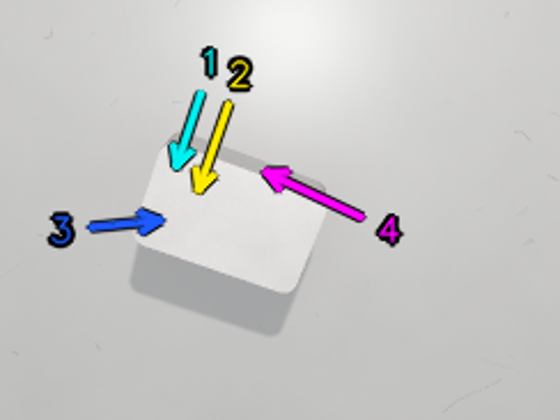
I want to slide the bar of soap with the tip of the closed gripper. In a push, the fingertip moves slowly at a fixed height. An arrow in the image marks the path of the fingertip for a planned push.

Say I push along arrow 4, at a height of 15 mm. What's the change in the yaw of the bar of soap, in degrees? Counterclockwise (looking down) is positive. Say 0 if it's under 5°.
31
